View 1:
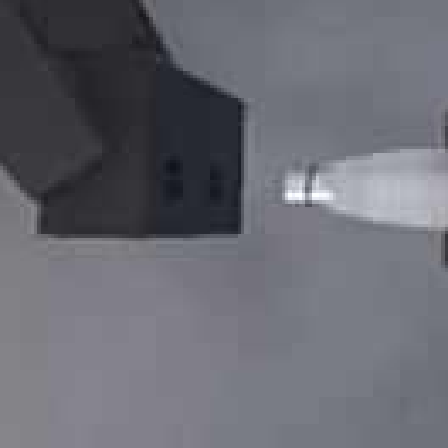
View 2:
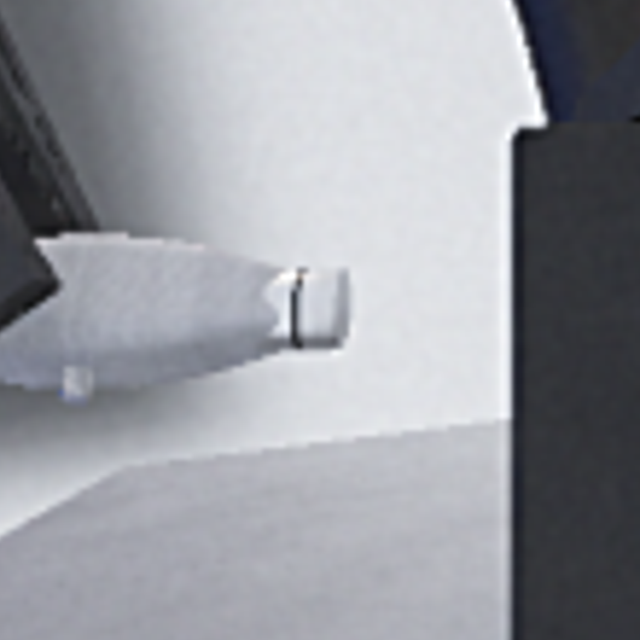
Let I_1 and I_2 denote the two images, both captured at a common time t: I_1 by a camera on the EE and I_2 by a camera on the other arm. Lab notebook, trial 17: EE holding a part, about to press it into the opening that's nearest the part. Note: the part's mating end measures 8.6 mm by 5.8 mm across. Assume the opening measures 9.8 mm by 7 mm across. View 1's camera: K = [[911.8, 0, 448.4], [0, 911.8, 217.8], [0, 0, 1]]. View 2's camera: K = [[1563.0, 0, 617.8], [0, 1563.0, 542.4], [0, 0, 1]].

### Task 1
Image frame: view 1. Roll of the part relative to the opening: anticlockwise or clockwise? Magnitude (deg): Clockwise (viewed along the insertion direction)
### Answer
anticlockwise, 27 degrees
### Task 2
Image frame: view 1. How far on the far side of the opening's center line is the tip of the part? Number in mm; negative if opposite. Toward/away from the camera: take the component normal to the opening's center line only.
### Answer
-0.5
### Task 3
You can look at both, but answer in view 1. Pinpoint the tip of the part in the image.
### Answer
[290, 184]
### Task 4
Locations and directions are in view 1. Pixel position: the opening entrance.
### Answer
[174, 180]
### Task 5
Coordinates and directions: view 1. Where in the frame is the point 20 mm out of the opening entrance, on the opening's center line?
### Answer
[298, 183]
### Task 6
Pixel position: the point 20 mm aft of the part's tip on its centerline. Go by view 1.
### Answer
[416, 187]
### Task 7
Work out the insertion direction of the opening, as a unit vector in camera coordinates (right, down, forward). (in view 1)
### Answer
[-1.00, -0.02, 0.04]
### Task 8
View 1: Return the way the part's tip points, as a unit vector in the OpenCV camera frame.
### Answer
[-1.00, -0.02, 0.04]
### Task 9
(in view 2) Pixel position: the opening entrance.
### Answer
[539, 310]
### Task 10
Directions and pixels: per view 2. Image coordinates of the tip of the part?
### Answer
[343, 308]
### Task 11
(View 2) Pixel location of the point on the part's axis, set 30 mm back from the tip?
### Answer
[36, 313]
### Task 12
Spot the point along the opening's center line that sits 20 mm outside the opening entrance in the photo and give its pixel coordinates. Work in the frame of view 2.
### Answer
[329, 313]
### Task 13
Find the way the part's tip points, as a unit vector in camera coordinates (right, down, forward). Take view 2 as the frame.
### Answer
[1.00, 0.00, -0.09]
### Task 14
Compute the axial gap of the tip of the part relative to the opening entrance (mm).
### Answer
18.7 mm
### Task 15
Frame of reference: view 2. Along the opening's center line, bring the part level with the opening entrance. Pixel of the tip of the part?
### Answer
[540, 305]
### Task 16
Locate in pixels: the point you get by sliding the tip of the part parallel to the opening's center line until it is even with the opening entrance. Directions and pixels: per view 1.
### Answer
[173, 182]
